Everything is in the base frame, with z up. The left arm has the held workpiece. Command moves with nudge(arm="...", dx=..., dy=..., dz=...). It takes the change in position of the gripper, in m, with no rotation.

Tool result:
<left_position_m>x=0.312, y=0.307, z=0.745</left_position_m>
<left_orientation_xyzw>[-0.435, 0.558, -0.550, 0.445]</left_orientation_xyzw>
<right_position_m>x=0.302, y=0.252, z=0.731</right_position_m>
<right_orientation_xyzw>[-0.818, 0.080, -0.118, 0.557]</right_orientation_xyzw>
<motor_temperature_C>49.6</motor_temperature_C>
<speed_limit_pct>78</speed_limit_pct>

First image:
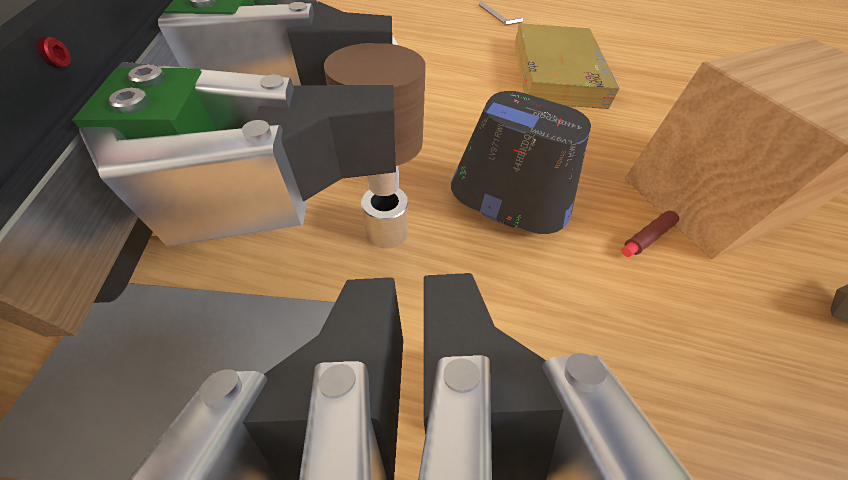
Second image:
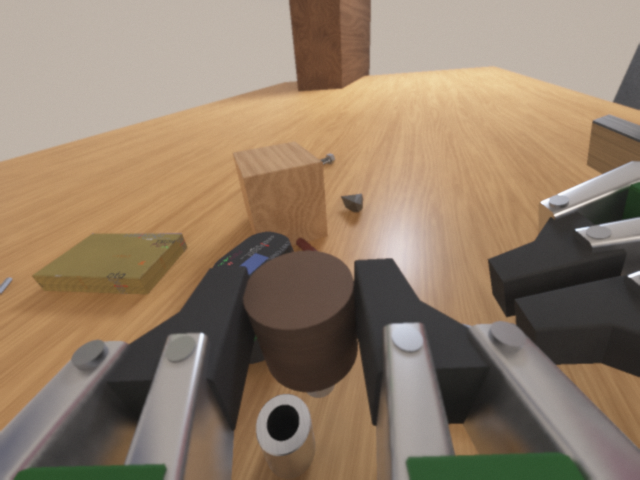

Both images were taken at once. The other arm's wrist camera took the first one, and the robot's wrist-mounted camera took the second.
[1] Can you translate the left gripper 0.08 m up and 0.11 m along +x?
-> nudge(arm="left", dx=0.110, dy=0.000, dz=0.080)
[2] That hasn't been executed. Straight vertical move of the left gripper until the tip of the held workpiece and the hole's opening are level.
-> nudge(arm="left", dx=0.000, dy=0.000, dz=-0.022)
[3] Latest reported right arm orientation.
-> [-0.818, 0.080, -0.118, 0.557]
